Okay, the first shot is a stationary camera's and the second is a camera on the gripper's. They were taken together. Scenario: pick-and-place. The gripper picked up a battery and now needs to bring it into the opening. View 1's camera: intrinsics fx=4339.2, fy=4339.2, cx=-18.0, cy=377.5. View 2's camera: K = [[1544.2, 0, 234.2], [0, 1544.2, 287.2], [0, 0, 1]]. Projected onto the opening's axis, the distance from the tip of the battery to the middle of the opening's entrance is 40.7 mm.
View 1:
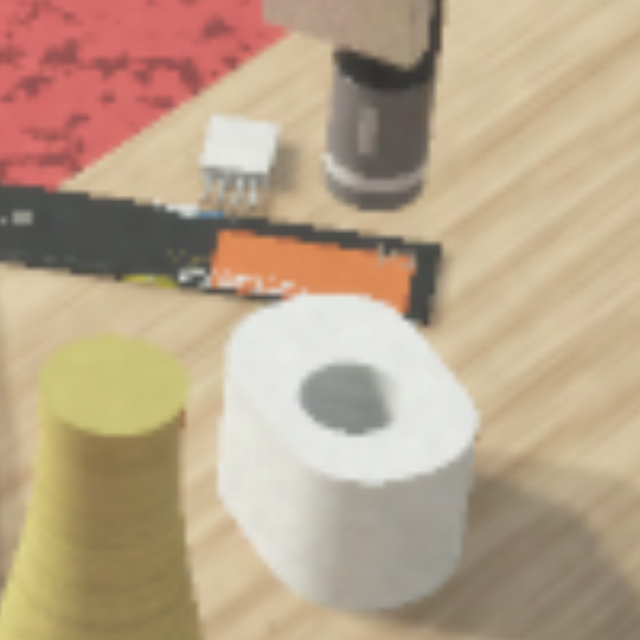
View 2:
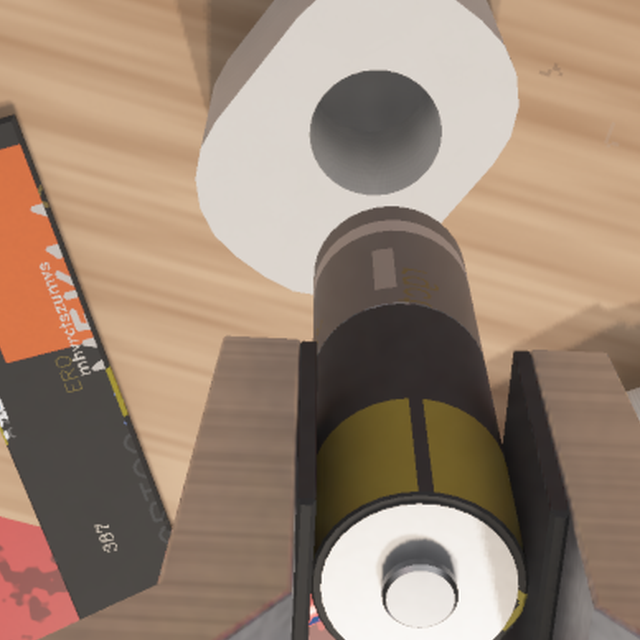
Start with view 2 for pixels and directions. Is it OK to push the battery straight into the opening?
Yes. It's lined up and straight, so guide it straight in.
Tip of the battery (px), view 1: (373, 181)
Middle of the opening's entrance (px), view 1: (352, 397)
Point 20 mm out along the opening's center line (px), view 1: (363, 294)
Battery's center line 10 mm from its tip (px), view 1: (379, 125)
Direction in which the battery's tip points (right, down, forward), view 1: [-0.02, 0.74, 0.67]
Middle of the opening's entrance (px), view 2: (375, 133)
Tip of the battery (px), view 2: (389, 274)
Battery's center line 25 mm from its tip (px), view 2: (401, 402)
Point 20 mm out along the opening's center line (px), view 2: (381, 194)
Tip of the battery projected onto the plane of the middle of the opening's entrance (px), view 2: (375, 135)
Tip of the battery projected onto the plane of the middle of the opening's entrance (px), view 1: (350, 397)
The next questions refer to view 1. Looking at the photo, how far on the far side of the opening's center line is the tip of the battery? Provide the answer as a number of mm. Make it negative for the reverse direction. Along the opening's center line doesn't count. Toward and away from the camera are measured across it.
0
